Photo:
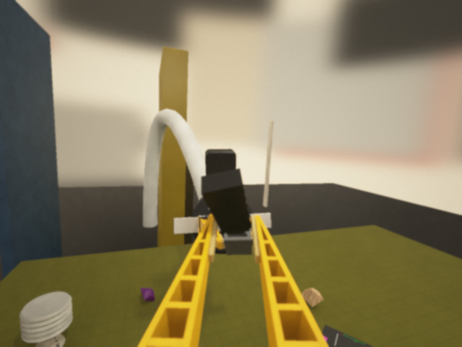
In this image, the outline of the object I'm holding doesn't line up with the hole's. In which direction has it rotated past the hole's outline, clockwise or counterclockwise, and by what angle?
Counterclockwise, 6°.
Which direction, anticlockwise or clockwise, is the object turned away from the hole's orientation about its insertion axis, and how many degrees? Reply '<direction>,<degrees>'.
anticlockwise,6
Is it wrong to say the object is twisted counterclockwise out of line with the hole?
No
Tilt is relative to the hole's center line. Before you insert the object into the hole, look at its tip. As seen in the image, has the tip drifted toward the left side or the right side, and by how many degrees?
The right side, 7 degrees
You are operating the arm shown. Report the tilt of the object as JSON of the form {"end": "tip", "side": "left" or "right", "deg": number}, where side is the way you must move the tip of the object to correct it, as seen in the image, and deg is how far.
{"end": "tip", "side": "left", "deg": 7}
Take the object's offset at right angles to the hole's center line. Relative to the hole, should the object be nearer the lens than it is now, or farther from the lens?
Farther
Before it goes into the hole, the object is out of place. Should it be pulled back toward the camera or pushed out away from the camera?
Pushed out
